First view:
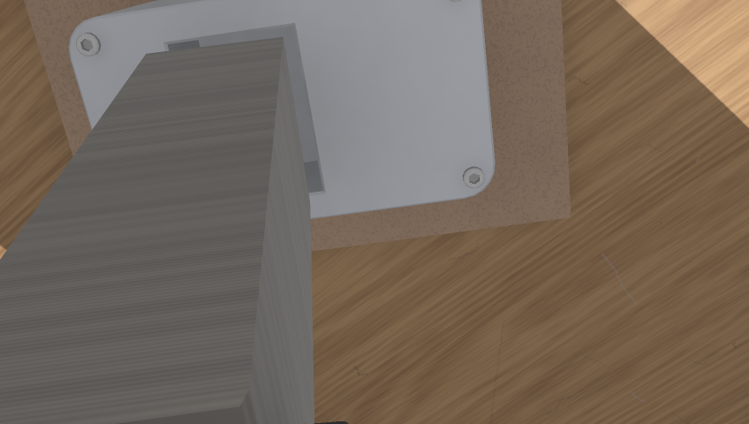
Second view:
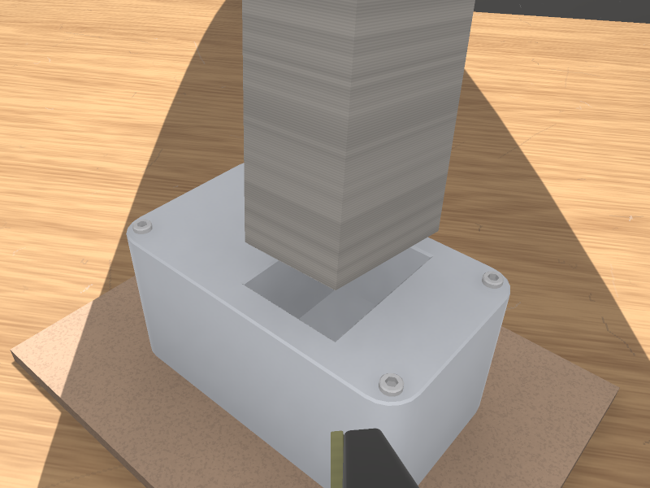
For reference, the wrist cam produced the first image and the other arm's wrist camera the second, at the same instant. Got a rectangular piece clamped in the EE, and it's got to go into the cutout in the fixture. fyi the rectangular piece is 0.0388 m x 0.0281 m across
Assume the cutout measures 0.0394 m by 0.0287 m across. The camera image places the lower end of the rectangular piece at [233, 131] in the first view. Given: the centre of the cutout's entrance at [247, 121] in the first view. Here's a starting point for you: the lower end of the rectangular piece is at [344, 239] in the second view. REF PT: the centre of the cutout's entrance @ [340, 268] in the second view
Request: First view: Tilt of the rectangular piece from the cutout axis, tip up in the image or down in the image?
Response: Up
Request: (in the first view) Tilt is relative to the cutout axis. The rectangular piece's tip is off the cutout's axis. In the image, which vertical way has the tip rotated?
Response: Up
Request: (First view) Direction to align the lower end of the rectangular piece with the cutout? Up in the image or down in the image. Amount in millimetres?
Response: Down, 0.2 mm
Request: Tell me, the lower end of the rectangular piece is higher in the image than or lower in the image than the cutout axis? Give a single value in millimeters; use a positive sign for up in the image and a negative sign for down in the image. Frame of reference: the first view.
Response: 0.2
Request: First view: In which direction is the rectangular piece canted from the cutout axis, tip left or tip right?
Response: Left
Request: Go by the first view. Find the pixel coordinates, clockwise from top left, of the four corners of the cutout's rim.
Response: [166, 44], [292, 26], [322, 191], [207, 207]
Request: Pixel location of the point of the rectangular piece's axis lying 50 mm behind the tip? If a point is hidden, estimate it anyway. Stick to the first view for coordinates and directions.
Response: [205, 252]
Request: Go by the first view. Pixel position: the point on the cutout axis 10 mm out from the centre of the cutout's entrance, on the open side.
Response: [239, 132]
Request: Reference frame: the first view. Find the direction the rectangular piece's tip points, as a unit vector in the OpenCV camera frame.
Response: [-0.09, -0.48, 0.87]
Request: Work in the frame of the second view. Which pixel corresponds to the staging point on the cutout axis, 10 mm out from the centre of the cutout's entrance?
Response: [341, 237]
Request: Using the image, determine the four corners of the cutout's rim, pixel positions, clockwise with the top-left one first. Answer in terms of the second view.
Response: [243, 282], [344, 213], [430, 255], [334, 339]
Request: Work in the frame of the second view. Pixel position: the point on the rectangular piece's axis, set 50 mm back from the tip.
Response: [361, 21]
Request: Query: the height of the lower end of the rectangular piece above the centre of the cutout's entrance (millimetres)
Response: 10.3 mm
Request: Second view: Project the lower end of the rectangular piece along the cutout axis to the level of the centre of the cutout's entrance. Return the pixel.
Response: [342, 271]
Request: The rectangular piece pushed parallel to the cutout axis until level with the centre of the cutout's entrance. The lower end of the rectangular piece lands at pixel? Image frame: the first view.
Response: [242, 120]
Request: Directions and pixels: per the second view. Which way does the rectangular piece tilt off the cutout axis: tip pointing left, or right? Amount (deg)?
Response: Left, 1.4°
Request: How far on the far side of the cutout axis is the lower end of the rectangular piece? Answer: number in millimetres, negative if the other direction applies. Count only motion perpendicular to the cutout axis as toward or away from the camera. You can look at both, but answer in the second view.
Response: -1.1
